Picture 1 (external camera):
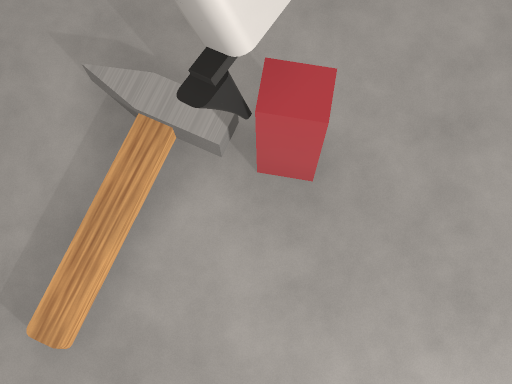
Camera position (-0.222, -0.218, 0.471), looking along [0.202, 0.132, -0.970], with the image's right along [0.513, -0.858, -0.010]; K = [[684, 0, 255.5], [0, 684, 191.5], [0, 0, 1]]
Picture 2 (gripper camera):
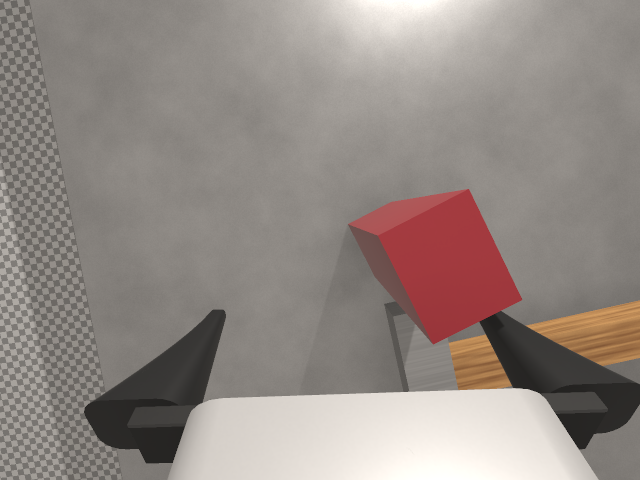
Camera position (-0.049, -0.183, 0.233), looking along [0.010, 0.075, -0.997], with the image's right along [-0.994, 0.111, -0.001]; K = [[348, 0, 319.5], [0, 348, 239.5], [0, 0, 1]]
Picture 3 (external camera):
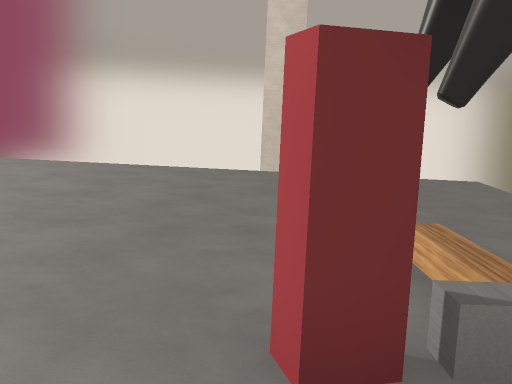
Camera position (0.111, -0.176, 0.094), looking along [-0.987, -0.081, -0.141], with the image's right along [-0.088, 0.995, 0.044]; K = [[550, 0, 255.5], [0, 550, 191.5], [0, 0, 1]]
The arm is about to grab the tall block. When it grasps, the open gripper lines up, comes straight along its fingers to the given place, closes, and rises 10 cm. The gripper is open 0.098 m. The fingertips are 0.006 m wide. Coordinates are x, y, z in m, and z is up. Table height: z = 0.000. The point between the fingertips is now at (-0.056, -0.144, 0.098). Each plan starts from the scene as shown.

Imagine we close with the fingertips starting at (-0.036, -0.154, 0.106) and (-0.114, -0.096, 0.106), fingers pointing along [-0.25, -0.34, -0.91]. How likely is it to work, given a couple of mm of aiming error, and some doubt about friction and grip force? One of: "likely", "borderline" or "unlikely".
unlikely

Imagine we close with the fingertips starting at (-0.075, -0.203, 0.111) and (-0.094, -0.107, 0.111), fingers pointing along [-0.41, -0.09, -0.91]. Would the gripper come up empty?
No.
